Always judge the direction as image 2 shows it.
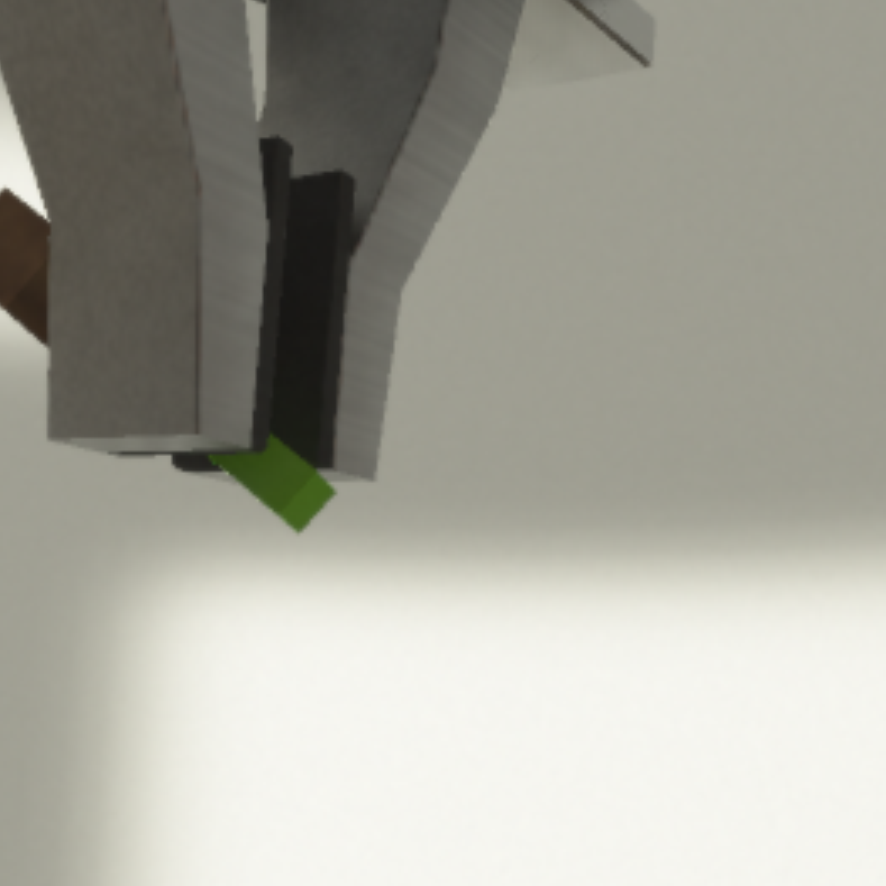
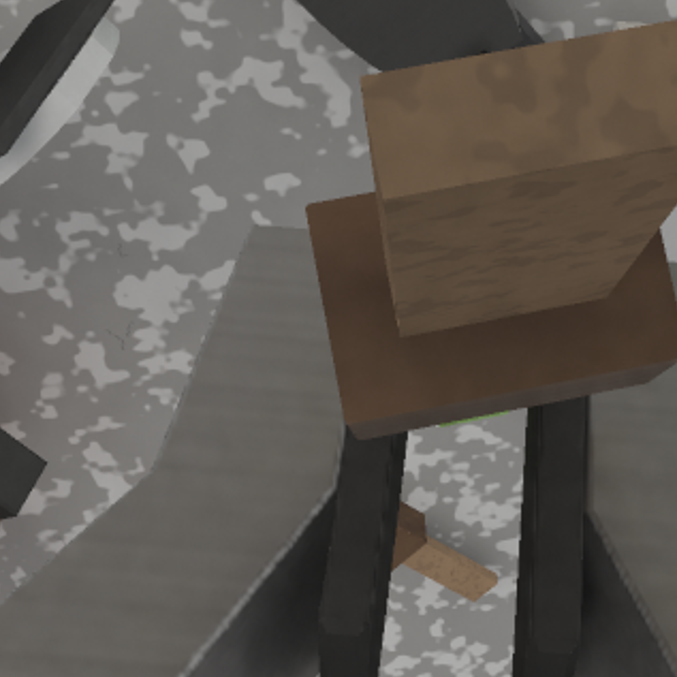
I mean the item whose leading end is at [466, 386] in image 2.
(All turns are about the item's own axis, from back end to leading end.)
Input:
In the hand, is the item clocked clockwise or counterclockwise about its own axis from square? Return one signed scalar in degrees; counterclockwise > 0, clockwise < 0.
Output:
16
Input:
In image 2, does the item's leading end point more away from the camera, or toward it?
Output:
Away
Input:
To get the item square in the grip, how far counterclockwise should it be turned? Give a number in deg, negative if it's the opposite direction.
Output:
-16
